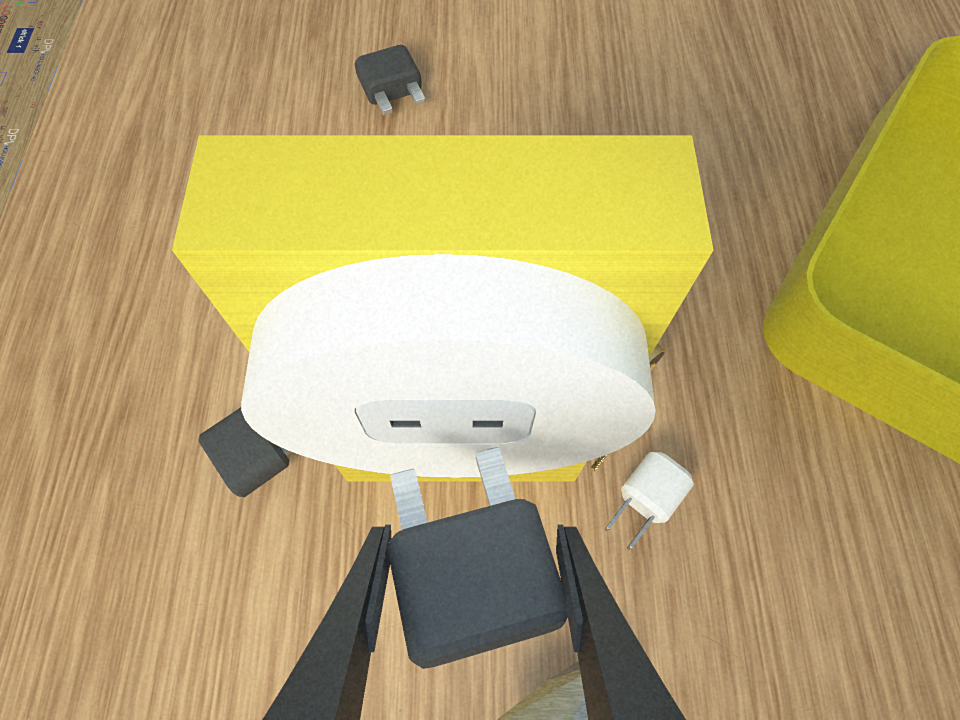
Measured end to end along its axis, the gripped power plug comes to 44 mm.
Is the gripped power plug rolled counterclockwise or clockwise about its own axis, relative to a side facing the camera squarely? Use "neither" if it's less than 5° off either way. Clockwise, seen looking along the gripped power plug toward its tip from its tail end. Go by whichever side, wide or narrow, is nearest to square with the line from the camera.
neither

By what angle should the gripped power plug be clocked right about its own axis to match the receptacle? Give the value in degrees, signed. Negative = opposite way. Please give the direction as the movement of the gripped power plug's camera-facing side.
0

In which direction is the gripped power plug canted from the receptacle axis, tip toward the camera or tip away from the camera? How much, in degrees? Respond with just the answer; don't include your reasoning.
away, 7°

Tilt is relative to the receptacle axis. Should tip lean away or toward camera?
toward

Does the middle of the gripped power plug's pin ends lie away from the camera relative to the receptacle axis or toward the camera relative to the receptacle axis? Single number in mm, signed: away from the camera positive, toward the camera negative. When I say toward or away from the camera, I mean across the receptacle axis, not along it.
-3.5

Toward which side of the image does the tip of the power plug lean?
Left

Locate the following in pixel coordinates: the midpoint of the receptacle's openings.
(446, 423)

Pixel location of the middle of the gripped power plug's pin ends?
(445, 462)

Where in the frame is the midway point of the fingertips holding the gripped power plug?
(474, 537)

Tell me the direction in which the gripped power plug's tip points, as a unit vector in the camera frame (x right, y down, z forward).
[-0.26, -0.83, 0.50]

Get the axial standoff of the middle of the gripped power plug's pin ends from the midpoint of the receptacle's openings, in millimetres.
11.5 mm

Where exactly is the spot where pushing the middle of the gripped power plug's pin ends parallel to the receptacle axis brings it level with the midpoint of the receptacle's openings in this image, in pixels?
(446, 419)
